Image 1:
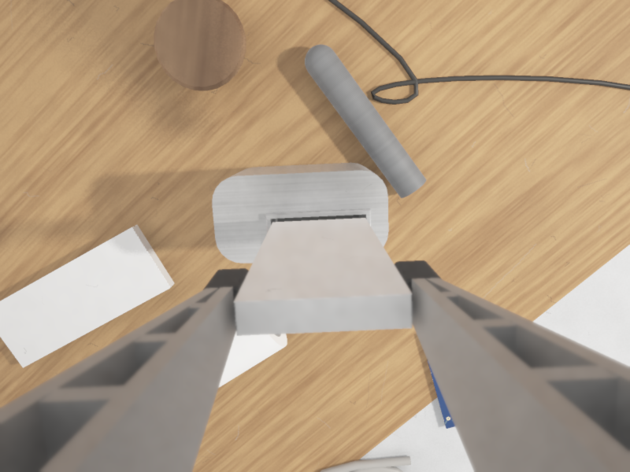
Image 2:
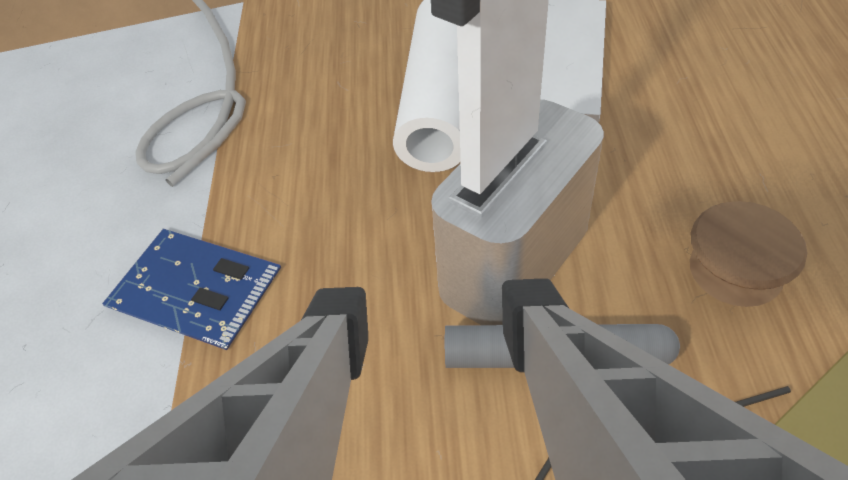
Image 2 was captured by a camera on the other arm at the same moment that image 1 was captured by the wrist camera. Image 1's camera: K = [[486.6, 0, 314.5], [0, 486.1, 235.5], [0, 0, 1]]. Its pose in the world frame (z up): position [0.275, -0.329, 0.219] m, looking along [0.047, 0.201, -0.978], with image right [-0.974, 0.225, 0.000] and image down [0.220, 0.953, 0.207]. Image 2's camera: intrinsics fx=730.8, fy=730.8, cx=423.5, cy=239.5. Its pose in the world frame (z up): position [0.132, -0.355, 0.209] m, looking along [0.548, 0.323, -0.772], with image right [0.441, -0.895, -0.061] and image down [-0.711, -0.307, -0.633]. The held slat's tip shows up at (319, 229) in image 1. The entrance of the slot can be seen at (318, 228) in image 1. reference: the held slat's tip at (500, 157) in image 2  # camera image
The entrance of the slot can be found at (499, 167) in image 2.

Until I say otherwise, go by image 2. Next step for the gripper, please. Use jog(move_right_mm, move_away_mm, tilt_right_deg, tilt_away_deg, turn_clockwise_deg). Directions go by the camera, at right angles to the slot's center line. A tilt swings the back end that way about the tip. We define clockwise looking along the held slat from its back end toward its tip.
jog(-0.4, 0.4, 0, 0, 0)
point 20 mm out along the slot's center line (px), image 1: (319, 240)
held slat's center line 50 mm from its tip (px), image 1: (321, 267)
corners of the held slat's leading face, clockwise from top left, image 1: (272, 222), (365, 217), (365, 236), (273, 240)
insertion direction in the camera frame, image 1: [0.00, -0.21, 0.98]
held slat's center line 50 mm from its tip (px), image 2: (505, 13)
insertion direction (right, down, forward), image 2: [0.06, 0.63, 0.77]
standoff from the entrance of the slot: 4.6 mm
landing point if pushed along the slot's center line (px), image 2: (500, 168)
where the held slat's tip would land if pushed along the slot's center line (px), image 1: (319, 226)
